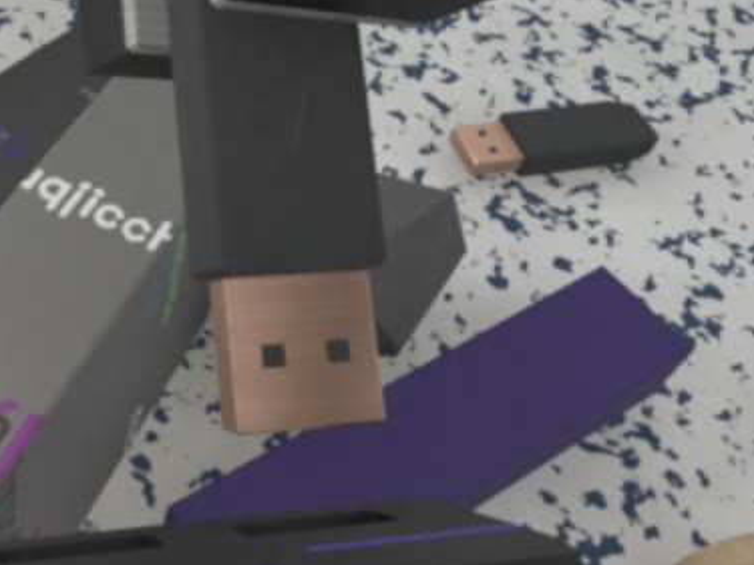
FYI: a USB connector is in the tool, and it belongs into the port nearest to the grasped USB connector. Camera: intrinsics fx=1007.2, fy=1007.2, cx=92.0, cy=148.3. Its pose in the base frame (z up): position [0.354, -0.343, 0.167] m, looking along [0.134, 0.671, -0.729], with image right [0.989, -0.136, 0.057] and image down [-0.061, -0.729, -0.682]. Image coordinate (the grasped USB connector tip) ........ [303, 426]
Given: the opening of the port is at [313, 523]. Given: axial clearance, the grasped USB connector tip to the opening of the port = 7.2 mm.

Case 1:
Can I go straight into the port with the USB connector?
Yes. It's lined up and straight, so guide it straight in.
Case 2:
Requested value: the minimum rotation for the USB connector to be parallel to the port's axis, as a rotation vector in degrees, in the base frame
[0, 0, 0]
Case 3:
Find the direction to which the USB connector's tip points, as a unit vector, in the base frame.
[-0.02, -0.84, -0.54]
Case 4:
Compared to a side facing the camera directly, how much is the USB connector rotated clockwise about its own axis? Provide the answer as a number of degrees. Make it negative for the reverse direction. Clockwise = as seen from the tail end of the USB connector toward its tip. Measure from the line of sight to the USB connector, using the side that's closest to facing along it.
-21
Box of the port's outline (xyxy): [227, 509, 402, 537]
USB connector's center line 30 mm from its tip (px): [265, 58]
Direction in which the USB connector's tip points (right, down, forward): [0.07, 0.98, -0.18]
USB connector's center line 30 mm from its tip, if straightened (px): [265, 57]
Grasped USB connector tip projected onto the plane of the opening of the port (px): [313, 523]
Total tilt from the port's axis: 0°
